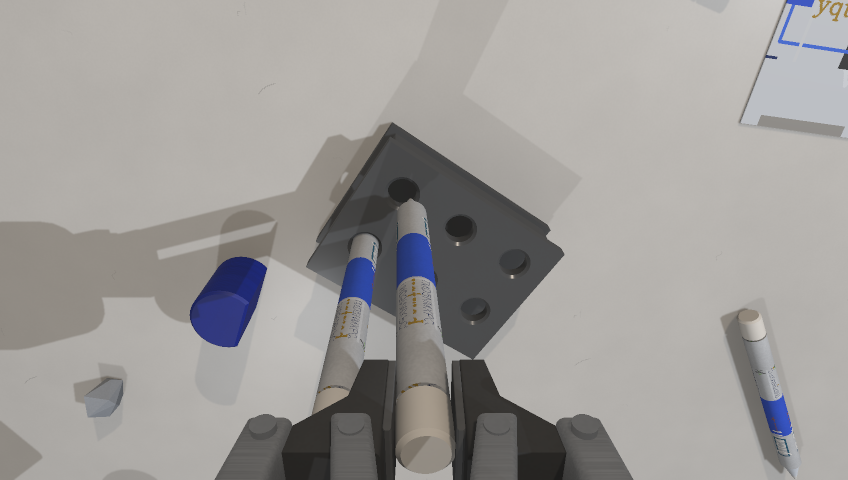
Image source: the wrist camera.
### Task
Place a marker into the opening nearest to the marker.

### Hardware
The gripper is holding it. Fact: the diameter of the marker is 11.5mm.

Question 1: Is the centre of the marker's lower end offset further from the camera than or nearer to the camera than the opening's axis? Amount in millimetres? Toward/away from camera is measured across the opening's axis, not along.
2 mm further
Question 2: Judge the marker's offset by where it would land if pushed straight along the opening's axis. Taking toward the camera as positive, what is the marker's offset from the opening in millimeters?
-2 mm
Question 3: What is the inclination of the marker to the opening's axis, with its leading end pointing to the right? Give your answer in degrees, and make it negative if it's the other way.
-1
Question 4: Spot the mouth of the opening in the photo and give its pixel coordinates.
x=402, y=194
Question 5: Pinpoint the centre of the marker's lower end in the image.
x=410, y=199
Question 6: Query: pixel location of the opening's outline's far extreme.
x=401, y=208
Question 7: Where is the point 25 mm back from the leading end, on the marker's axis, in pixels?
x=412, y=223
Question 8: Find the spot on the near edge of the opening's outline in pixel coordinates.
x=402, y=179
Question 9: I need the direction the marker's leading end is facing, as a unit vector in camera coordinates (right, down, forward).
[-0.04, -0.42, 0.91]
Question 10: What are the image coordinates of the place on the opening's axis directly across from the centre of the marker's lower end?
x=402, y=194
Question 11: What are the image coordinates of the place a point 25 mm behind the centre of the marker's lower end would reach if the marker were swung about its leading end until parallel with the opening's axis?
x=410, y=223
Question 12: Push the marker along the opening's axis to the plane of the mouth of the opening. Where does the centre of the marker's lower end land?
x=410, y=199
